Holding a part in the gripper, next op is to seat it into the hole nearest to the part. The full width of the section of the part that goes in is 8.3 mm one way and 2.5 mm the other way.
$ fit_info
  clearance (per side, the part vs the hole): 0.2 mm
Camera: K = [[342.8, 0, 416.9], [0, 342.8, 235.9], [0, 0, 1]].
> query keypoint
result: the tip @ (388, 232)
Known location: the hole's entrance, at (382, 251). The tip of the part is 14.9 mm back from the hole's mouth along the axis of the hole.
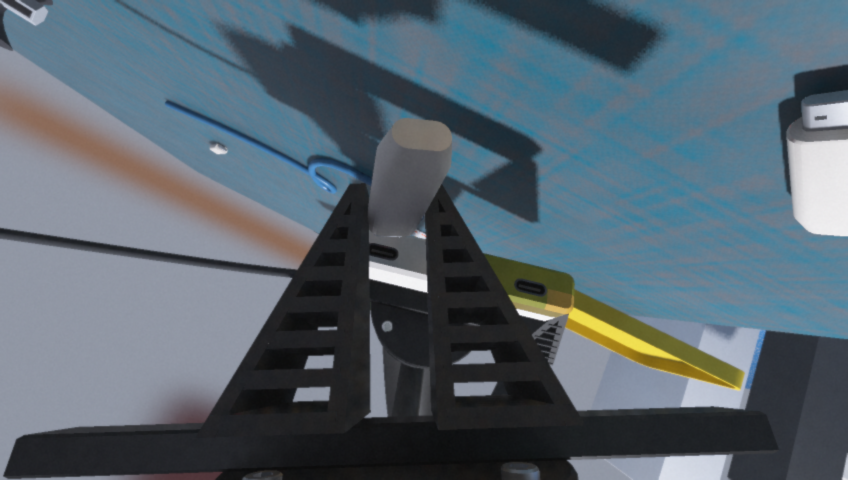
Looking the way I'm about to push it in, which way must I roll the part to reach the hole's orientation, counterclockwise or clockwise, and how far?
Clockwise, 14°.
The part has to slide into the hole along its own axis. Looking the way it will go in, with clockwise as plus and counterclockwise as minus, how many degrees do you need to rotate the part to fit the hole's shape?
+14°
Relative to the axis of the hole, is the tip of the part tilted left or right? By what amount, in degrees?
7 deg left
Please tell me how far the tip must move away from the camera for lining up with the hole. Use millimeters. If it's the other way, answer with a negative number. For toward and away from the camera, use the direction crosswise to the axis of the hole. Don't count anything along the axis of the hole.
0
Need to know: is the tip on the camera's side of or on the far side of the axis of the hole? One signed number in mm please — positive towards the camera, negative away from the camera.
0
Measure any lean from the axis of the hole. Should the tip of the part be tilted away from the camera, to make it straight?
No
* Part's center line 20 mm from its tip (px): (399, 200)
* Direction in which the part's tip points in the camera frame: [-0.19, 0.32, 0.93]
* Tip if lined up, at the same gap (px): (381, 233)
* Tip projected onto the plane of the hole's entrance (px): (388, 250)
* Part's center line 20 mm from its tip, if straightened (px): (388, 196)
